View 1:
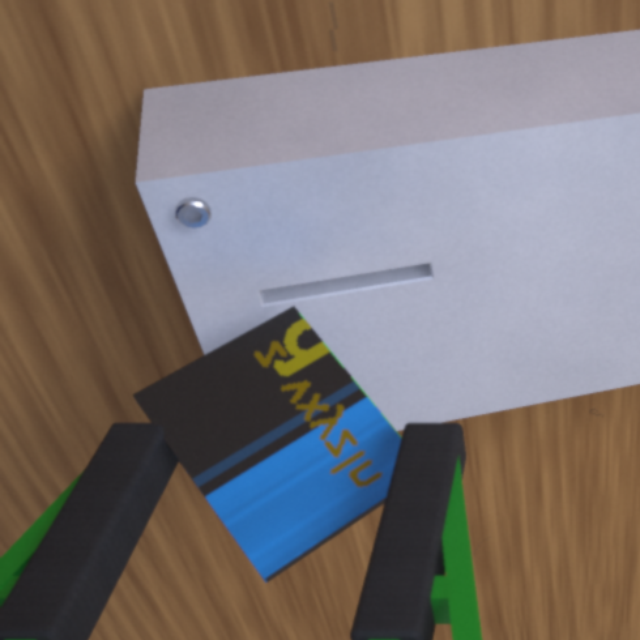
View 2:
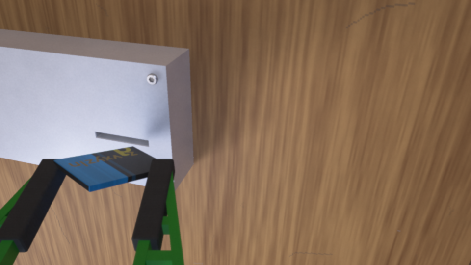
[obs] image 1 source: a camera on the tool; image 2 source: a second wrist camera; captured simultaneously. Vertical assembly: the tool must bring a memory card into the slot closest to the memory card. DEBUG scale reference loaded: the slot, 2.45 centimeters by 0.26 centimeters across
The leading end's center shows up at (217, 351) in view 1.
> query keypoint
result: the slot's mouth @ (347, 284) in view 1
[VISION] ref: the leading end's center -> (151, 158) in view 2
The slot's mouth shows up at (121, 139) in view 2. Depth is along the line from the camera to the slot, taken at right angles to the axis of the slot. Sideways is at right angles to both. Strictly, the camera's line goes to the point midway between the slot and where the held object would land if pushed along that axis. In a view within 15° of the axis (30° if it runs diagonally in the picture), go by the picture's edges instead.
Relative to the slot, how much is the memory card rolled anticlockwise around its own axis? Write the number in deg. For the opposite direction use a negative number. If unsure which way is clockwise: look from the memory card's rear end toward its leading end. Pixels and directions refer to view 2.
0

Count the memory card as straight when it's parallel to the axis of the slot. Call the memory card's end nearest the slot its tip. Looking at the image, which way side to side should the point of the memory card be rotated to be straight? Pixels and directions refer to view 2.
Left

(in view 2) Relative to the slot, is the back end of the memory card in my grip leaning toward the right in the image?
No
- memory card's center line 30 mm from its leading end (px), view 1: (340, 512)
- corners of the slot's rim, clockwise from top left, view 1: (259, 292), (429, 264), (431, 277), (263, 305)
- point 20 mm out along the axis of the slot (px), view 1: (360, 381)
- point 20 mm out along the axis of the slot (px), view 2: (93, 164)
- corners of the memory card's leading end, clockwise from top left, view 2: (133, 146), (171, 166), (170, 171), (133, 151)
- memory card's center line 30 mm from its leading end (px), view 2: (76, 174)
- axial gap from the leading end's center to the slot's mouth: 9.6 mm
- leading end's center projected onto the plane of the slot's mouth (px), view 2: (162, 146)
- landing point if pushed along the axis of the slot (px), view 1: (217, 305)
